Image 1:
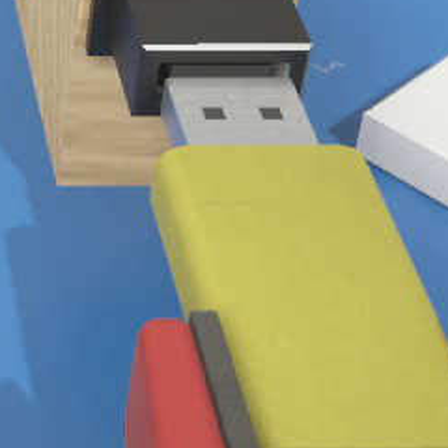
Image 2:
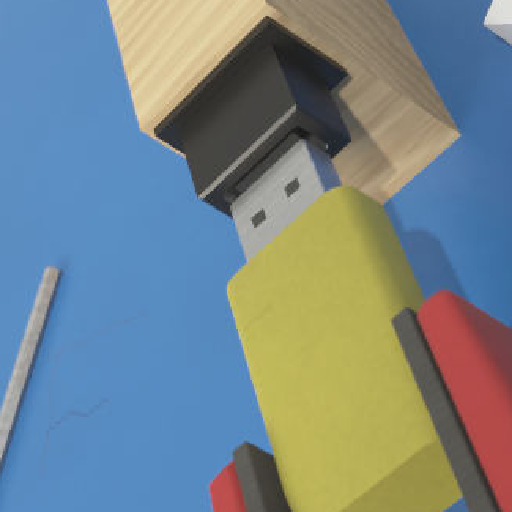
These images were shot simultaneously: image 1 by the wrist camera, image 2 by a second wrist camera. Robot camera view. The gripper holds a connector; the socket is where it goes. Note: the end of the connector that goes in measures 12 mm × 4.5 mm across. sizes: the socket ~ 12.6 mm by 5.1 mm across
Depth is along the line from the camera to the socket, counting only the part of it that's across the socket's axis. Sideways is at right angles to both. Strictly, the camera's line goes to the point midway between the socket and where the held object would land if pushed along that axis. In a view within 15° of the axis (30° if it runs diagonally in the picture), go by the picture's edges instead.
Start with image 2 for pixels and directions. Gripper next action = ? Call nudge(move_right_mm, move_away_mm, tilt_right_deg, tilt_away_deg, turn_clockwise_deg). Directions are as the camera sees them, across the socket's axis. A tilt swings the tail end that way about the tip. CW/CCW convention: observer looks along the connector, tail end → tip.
nudge(-0.1, -0.2, 0, 0, 0)
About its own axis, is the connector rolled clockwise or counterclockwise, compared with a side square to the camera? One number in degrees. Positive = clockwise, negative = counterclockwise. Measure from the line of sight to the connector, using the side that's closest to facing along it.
-31
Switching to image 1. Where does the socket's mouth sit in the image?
[221, 83]
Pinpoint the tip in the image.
[224, 95]
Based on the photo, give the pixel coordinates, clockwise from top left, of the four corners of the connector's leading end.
[165, 76], [291, 76], [283, 113], [159, 113]
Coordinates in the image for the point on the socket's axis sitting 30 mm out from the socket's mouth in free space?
[304, 306]
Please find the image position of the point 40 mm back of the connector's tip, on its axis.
[344, 413]
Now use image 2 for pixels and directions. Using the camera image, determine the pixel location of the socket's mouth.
[274, 171]
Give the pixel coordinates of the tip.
[279, 180]
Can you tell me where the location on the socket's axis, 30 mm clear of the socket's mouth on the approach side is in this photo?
[343, 359]
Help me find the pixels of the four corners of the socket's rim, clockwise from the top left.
[220, 196], [297, 124], [329, 145], [253, 216]
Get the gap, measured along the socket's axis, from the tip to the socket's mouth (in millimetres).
1.5 mm
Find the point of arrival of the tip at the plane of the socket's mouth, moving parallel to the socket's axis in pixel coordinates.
[275, 172]
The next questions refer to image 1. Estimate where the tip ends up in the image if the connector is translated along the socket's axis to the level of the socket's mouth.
[221, 85]
